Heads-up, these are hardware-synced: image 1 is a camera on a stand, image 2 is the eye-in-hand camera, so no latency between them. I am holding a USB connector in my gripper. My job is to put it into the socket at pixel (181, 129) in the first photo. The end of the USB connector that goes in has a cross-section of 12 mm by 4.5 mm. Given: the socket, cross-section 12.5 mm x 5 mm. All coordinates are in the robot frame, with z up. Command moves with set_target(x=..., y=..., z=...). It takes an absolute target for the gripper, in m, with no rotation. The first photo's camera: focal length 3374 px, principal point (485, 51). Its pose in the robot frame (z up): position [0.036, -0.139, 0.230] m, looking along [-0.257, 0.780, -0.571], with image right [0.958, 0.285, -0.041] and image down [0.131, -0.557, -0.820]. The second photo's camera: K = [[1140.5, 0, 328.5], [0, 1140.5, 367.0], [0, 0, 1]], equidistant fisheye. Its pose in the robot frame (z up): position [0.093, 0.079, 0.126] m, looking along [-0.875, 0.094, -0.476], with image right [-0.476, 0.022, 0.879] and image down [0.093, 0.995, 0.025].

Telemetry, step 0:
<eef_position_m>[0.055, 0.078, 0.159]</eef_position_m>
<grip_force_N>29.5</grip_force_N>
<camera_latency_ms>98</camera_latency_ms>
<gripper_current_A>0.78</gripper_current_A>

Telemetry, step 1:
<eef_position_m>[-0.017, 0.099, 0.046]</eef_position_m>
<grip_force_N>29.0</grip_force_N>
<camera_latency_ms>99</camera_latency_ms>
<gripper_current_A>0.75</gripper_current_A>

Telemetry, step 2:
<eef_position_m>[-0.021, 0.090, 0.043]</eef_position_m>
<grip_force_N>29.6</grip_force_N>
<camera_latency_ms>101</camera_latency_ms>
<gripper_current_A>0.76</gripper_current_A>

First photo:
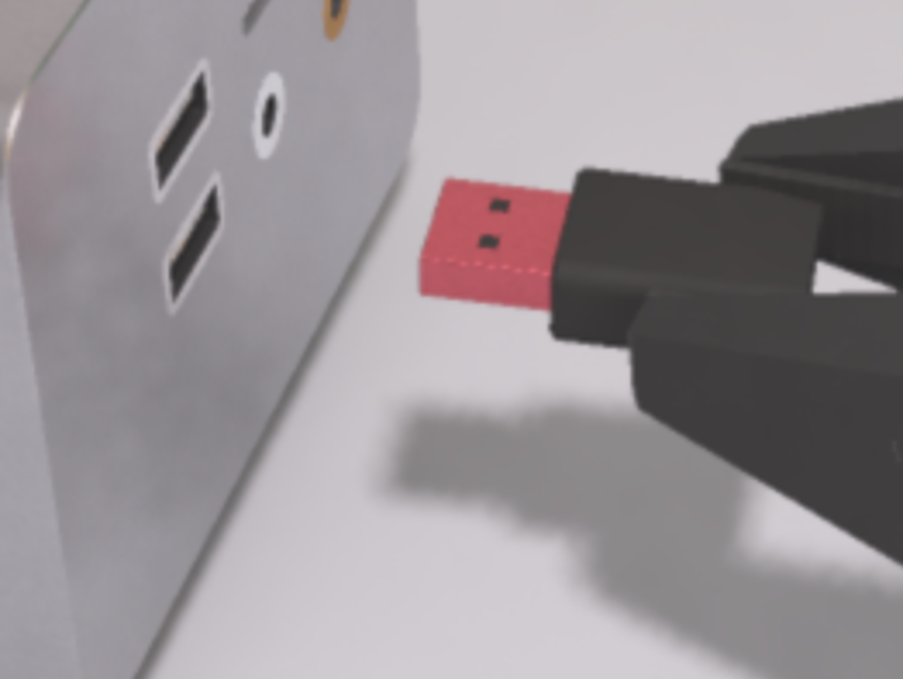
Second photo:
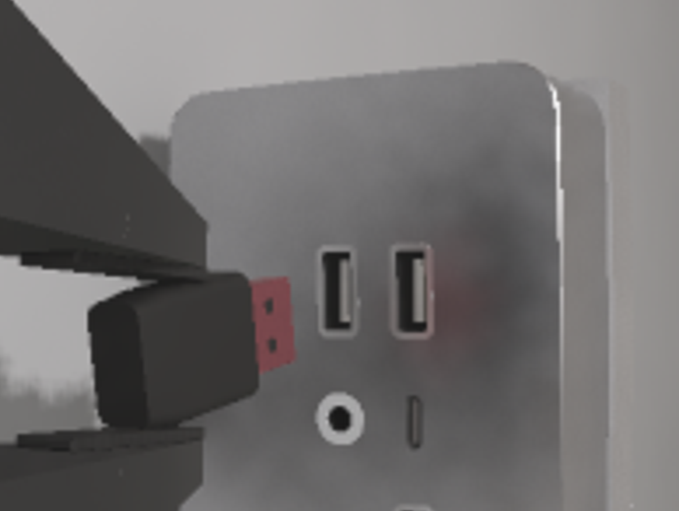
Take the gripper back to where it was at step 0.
set_target(x=0.055, y=0.078, z=0.159)
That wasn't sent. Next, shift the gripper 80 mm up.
set_target(x=-0.021, y=0.090, z=0.123)
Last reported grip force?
29.6 N
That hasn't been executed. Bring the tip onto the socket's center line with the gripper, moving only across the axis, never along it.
set_target(x=-0.021, y=0.087, z=0.053)
